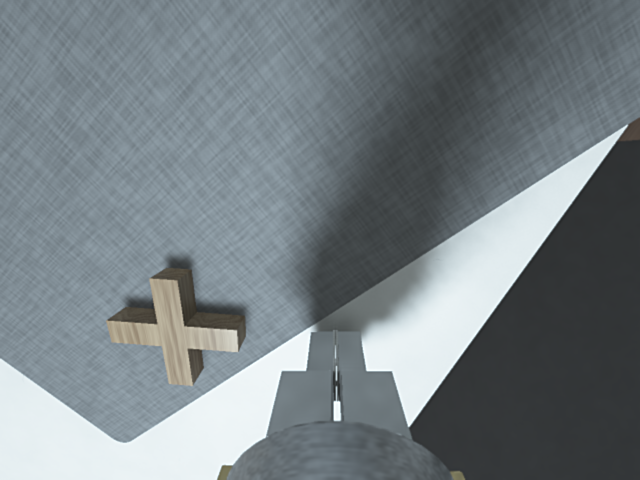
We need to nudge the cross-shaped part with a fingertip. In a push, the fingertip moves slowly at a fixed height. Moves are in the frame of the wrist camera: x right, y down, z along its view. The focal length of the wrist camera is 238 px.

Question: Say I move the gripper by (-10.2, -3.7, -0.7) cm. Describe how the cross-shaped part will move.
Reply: It slides, and turns counterclockwise by about 45° (seen from above).

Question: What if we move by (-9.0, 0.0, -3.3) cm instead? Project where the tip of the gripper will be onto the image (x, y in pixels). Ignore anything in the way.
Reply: (156, 372)
